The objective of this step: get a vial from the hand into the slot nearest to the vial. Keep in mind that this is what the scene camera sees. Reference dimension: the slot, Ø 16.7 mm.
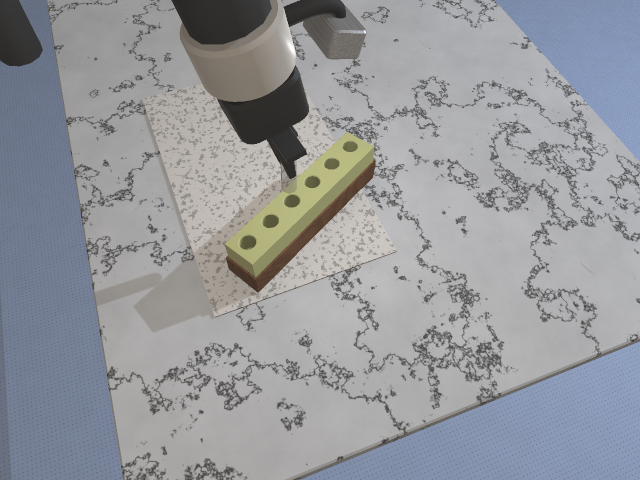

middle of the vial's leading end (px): (289, 188)
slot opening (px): (291, 200)
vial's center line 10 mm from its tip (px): (289, 181)
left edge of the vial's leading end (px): (282, 188)
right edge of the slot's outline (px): (299, 199)
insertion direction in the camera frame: [0.03, 0.57, 0.82]
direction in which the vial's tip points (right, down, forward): [-0.03, 0.57, 0.82]
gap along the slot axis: 24.3 mm
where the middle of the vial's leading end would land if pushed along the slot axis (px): (291, 203)
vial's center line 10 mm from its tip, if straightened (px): (288, 181)

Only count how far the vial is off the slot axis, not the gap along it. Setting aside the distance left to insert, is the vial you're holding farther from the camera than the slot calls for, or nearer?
Nearer

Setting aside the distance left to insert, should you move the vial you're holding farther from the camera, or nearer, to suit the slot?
Farther
